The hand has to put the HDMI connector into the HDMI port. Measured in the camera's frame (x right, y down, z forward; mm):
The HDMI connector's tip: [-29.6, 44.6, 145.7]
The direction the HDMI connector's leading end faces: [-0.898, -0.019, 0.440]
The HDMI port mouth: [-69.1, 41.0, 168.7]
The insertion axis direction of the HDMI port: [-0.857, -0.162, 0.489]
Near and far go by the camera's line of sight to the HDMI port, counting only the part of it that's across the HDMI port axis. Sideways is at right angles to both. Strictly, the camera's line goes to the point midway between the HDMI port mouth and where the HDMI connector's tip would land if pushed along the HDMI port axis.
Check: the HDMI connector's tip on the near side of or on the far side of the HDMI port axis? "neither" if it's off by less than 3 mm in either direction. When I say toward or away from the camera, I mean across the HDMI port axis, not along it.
neither
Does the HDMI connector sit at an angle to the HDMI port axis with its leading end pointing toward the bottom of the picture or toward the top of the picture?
down
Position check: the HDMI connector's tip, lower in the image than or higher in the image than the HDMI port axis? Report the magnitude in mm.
3 mm higher
